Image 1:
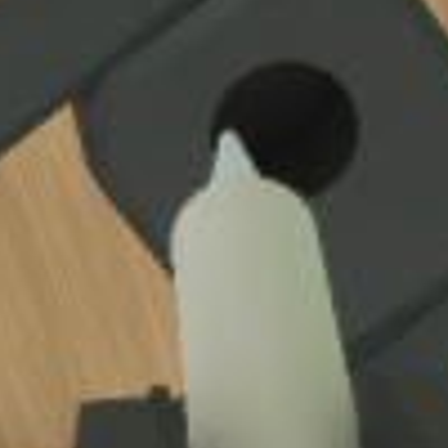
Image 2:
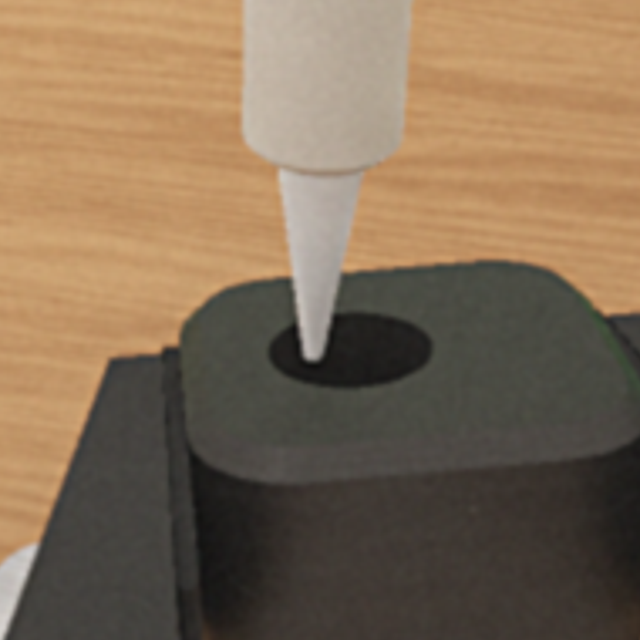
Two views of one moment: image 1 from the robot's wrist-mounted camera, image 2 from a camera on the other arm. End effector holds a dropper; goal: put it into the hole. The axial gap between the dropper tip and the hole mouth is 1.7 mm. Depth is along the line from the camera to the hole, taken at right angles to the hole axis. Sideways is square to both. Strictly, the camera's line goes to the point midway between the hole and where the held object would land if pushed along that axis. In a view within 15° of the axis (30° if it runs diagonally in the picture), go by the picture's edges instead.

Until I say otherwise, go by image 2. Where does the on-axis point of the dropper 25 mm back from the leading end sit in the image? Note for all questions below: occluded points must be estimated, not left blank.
x=326, y=34
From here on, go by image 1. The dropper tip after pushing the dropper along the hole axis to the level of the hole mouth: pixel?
x=225, y=132
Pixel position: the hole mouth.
x=285, y=133
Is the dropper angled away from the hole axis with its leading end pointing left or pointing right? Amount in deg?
right, 7.2°
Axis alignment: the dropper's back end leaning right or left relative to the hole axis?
left
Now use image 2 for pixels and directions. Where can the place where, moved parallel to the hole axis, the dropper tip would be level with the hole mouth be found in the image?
x=314, y=376
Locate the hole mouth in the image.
x=350, y=348
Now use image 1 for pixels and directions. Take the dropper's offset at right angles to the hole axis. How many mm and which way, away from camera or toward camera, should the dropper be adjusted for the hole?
2.4 mm away from the camera.
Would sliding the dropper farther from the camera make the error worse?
No
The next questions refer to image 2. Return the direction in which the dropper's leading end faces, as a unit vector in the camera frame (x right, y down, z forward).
[-0.01, 0.89, 0.46]
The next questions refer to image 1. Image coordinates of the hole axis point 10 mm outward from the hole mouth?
x=306, y=171
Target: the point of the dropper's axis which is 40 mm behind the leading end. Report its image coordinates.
x=268, y=400
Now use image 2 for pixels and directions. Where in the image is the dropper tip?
x=313, y=354
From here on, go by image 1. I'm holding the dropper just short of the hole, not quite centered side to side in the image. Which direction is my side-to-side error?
Leftward.
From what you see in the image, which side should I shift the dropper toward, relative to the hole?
The right
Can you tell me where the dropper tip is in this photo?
x=228, y=138
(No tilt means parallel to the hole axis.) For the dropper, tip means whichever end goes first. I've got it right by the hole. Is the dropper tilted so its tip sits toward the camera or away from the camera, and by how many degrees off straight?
Tip toward the camera, 5.1°
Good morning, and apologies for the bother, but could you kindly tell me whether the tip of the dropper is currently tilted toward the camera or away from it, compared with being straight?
Toward
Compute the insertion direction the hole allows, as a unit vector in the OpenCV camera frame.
[-0.05, -0.31, 0.95]
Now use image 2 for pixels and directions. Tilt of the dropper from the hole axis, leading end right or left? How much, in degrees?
left, 4.5°
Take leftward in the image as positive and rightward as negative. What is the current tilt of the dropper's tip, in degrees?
4.5°
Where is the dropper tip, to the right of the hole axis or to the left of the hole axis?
left
